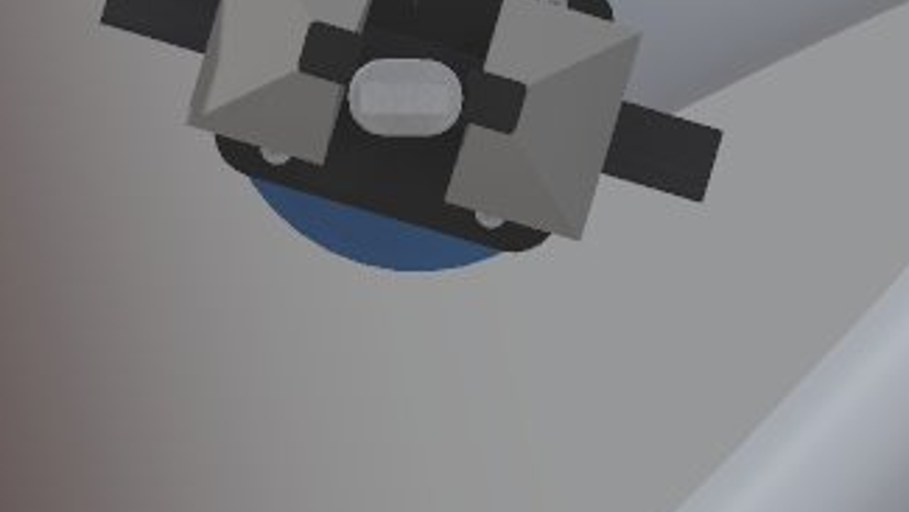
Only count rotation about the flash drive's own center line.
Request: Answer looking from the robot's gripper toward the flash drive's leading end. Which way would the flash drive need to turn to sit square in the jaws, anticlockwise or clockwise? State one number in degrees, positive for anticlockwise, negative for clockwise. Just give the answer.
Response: +16.1
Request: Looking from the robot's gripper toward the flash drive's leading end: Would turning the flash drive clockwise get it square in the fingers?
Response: no
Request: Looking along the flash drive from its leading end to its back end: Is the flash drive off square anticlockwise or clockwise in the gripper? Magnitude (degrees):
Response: anticlockwise, 16.1°
